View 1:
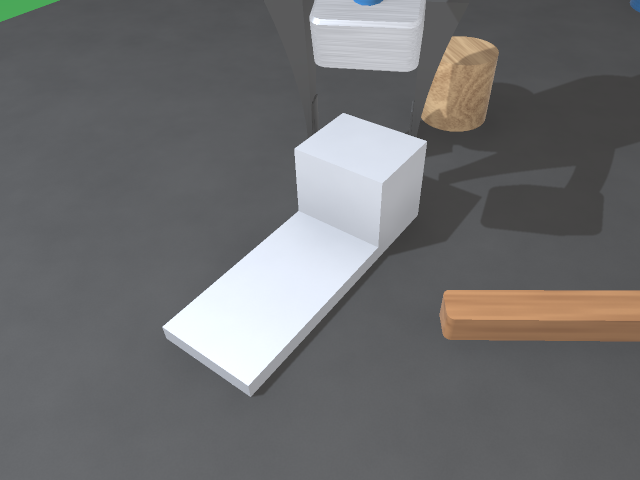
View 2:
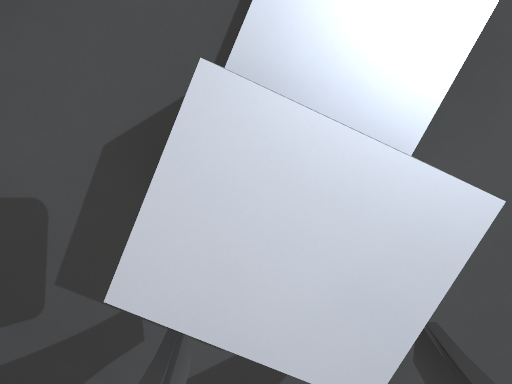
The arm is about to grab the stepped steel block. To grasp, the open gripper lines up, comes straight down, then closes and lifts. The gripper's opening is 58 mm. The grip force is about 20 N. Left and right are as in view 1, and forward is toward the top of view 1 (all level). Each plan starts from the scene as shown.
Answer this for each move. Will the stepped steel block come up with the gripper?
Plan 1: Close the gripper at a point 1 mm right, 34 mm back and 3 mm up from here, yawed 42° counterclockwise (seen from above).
No.
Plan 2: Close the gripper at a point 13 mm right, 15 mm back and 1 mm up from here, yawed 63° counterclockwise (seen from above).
No.
